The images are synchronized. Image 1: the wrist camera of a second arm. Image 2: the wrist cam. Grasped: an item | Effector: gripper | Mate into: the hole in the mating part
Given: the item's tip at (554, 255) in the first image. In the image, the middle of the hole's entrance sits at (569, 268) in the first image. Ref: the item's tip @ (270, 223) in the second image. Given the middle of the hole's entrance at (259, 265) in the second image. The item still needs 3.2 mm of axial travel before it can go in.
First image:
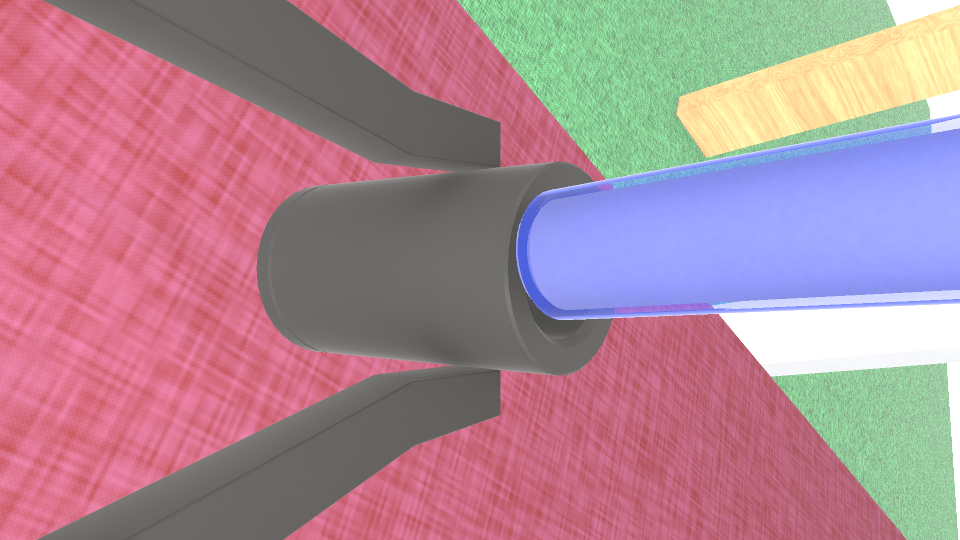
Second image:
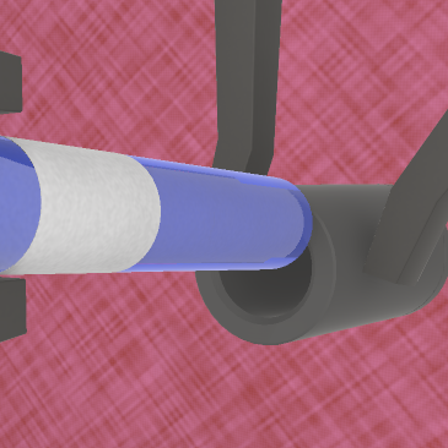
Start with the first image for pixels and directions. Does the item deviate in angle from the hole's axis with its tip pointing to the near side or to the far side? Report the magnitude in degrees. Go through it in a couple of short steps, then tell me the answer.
If it were straight, the item would be seen about 57° from end-on
It's seen about 52° from end-on
Its rear end leans 57 - 52 = 5° to the near side, so its tip points to the far side
Answer: far side, 5°
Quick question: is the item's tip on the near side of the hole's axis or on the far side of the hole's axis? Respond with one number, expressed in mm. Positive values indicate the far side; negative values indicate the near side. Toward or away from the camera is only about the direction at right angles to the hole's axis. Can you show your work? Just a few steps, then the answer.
The first image: tip at (554, 255), hole at (569, 268)
The second image: tip at (270, 223), hole at (259, 265)
Let g be the gap along the axis, d the offset away from the first image's camera, and s the offset downward in the first image
s ≈ -1.8 mm
In the first image it looks -2.0 mm out along the axis: 0.85 g + 0.53 d + 0.01 s = -2.0
In the second image it looks -7.3 mm across the axis (down is positive): 0.91 d - 0.41 s = -7.3
Solving: g = 3.2 mm, d = -8.8 mm
Answer: -8.8
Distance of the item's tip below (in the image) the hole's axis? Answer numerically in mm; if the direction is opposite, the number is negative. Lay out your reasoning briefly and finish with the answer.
Tip at (554, 255), hole at (569, 268)
Gap along the axis ≈ 3.2 mm
Pushed straight in, it lands at (533, 255)
Its miss has a component of 13.1 px toward the top of the picture
Scale that way ≈ 7.37 px/mm
Offset = 13.1 / 7.37 = 1.8 mm
Answer: -1.8
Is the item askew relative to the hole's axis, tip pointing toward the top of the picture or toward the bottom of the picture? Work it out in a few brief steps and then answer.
Tip at (554, 255)
30 mm back along its center line: (784, 229)
If it were straight, that would be at (794, 252)
The difference has a component of 22.7 px toward the top of the picture
At about 9.64 px/mm, that's 22.7 / 9.64 = 2.4 mm
Its rear end leans asin(2.4 / 30) = 5° that way, so its tip points toward the bottom of the picture
Answer: down
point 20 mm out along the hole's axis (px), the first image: (706, 268)
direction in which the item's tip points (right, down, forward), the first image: [-0.73, 0.08, 0.68]
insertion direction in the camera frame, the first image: [-0.79, 0.00, 0.62]
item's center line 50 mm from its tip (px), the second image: (115, 213)
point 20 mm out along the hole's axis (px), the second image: (197, 272)
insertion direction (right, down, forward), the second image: [0.72, -0.02, 0.70]
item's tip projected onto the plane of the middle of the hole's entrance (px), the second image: (279, 222)
